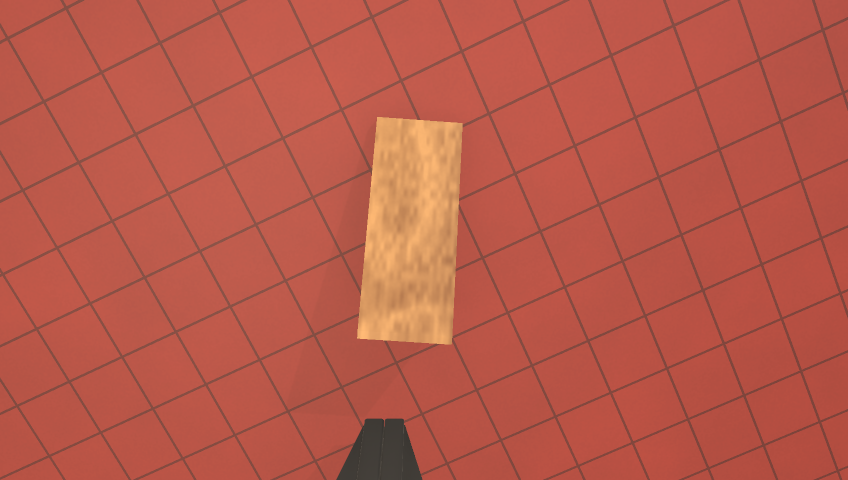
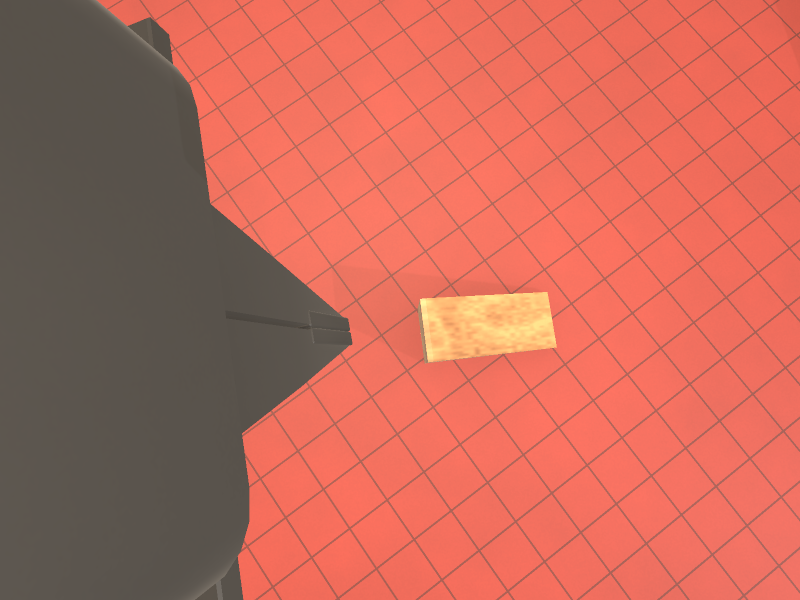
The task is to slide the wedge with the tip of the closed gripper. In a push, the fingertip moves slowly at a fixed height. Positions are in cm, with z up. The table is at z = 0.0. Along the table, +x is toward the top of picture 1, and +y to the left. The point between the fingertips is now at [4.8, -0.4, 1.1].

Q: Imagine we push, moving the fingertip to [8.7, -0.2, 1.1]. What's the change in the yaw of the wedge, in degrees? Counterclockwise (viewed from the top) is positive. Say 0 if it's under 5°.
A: -7
